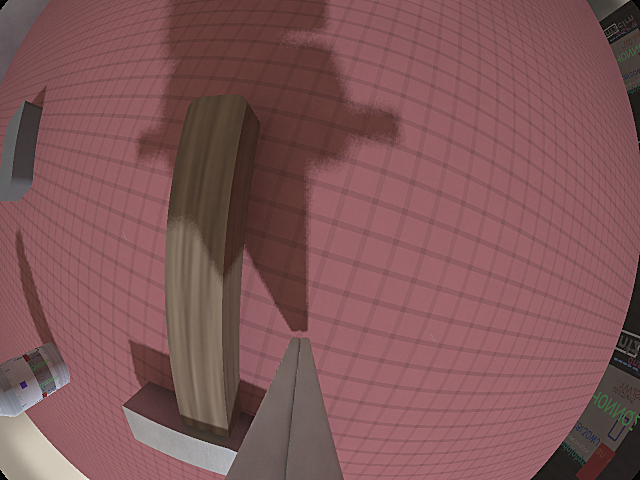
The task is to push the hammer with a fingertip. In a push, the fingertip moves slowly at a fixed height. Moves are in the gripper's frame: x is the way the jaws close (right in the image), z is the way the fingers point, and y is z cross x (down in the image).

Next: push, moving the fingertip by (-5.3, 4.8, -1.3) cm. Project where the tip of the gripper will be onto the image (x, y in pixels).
(210, 413)

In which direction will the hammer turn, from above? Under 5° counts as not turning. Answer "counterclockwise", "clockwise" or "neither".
counterclockwise

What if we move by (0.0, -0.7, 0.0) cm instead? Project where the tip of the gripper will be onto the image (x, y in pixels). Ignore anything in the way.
(300, 332)
